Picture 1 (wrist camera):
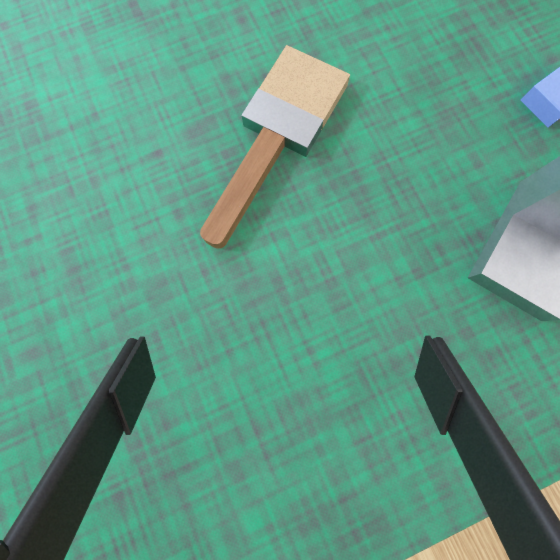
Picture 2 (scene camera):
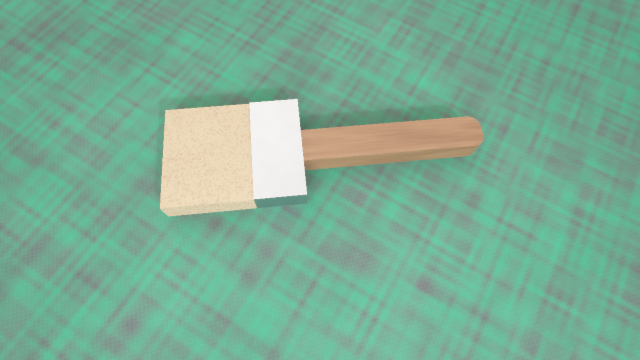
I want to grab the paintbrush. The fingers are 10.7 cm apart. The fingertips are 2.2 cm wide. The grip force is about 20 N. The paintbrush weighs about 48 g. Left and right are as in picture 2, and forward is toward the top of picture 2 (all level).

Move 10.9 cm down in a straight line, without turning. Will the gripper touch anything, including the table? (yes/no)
yes
